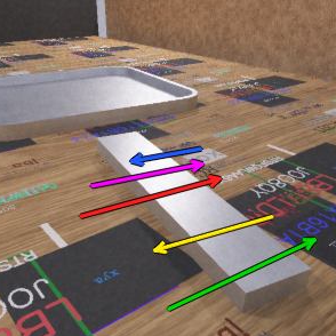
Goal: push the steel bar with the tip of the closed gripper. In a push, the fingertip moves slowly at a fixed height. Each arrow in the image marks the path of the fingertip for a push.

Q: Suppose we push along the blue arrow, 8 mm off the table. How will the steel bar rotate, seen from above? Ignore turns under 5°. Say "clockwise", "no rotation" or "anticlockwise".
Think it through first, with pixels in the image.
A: The push goes from [200, 148] to [132, 161].
In the image, it goes mostly left.
The center of mass is at [171, 191].
The push's line passes above the center of mass.
Pushing left, above the center of mass, turns it counterclockwise.
Answer: anticlockwise
